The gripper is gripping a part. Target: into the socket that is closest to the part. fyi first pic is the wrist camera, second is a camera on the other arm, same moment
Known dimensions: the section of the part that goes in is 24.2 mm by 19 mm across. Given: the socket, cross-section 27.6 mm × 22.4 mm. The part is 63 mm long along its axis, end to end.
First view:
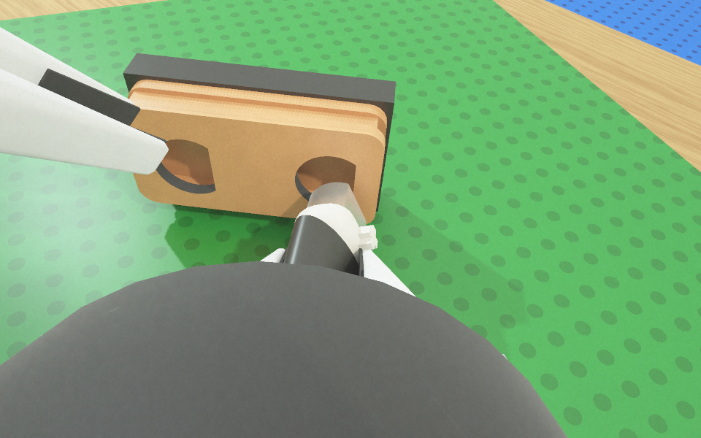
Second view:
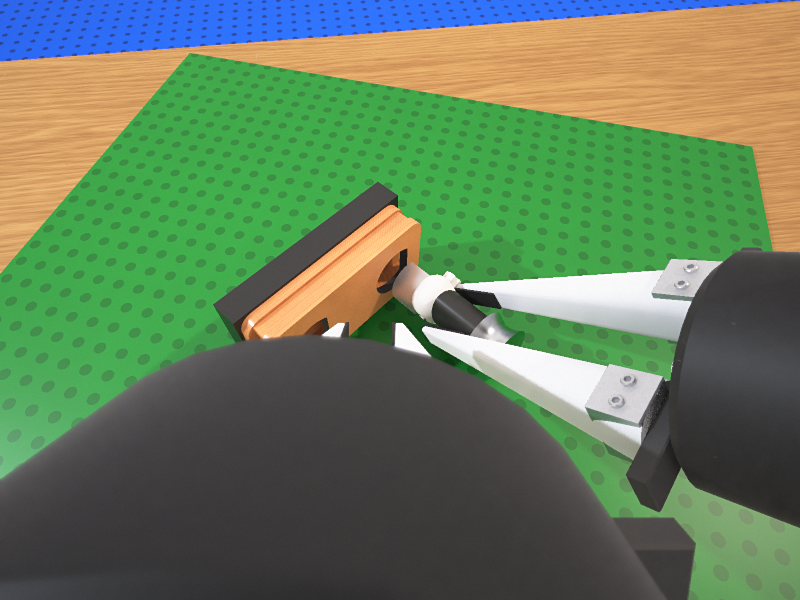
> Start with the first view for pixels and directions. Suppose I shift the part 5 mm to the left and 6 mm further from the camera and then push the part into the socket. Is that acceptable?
No. That move goes the wrong way. Twist the part 24° clockwise, as seen from its back end. Shift the part 5 mm to the left and 6 mm nearer to the camera. Then guide it straight in.
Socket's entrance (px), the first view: (331, 184)
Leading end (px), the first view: (340, 204)
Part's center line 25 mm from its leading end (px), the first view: (330, 255)
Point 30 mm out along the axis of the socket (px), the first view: (320, 246)
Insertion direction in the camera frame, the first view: [0.10, -0.74, 0.66]
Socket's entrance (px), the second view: (395, 271)
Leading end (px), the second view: (407, 277)
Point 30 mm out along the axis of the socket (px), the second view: (441, 306)
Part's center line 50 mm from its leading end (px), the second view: (483, 337)
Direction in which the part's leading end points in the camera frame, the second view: [-0.71, -0.58, 0.39]
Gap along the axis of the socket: 4 mm
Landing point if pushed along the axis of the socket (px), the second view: (401, 272)
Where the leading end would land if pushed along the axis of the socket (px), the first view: (342, 196)
